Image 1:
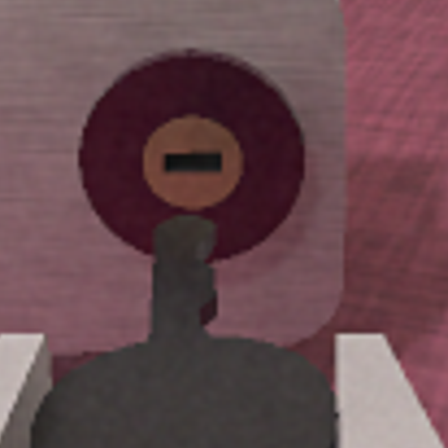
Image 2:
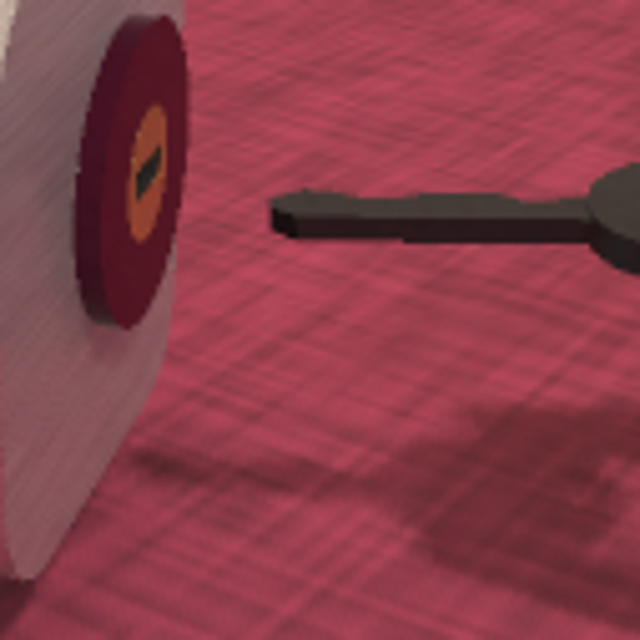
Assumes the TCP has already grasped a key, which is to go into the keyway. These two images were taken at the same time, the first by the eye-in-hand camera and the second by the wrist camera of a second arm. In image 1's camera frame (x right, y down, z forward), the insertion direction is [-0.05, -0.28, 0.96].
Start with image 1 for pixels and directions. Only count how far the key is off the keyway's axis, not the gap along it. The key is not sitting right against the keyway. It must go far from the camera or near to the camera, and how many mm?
Near to the camera, by 2.5 mm.
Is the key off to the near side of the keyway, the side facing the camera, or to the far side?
far
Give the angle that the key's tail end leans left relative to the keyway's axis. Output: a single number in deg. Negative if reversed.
-4
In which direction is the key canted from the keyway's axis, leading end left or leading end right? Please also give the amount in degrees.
Left, 4°
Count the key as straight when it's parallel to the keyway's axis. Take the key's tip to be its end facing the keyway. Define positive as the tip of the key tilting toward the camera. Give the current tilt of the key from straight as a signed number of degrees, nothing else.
-6
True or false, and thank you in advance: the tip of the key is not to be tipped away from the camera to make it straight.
True
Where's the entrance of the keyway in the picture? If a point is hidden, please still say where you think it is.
[192, 163]
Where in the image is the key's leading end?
[186, 225]
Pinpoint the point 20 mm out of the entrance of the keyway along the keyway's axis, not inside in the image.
[180, 236]
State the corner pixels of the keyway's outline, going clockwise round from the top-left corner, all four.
[162, 152], [222, 151], [222, 173], [163, 174]
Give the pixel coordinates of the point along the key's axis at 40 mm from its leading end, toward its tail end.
[187, 406]
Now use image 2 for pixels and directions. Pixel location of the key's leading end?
[270, 213]
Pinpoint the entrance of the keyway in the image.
[148, 172]
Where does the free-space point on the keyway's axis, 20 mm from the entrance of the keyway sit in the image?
[348, 198]
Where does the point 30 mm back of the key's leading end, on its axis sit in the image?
[579, 217]
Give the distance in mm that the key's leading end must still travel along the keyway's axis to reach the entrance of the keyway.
12.4 mm
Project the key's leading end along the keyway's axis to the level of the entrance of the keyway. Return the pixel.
[147, 197]
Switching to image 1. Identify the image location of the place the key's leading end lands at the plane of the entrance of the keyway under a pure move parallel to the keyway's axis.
[193, 180]
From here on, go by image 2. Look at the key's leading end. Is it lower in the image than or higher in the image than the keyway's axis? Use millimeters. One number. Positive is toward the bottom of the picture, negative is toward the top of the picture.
2.4
